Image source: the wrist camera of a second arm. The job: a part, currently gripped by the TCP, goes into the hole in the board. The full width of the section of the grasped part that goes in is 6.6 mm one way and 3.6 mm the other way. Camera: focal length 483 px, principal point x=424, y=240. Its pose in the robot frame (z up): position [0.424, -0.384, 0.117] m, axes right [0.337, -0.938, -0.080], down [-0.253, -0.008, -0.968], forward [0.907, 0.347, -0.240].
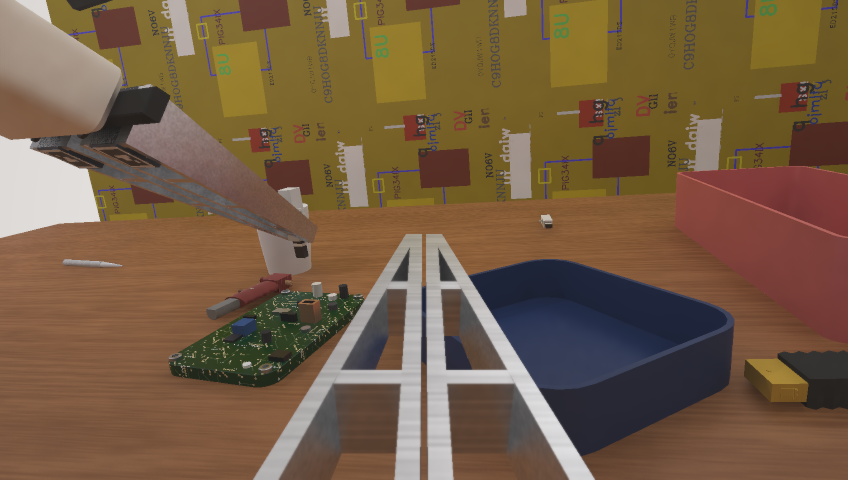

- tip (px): x=302, y=257
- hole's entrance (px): x=308, y=301
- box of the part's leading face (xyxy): [296, 255, 308, 258]
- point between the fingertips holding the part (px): x=303, y=234
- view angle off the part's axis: 74°
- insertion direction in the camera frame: [0.08, 0.97, 0.24]
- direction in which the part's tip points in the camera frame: [0.12, 0.95, 0.28]
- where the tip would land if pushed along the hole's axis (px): x=308, y=301
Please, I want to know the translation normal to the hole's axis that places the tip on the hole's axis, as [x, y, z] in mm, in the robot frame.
[-0.1, 0.0, 0.0]
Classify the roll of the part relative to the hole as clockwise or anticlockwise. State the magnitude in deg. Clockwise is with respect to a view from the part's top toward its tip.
Unclear from this view: somewhere between 42° clockwise and 2° clockwise. I'd look again from closer, or from another side.
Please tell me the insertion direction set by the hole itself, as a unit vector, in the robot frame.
[0.00, 0.00, -1.00]
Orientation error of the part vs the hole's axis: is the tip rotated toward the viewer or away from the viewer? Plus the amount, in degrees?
away, 1°
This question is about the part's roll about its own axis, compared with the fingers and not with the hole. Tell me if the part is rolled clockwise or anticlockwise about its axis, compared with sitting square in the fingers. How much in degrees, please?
Can't tell exactly from this view: probably between 22° clockwise and 17° anticlockwise. I'd look again from closer, or from another side.
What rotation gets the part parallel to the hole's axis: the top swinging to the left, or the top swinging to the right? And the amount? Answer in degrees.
right, 3°
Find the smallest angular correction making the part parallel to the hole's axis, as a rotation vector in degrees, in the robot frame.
[2, 3, 0]
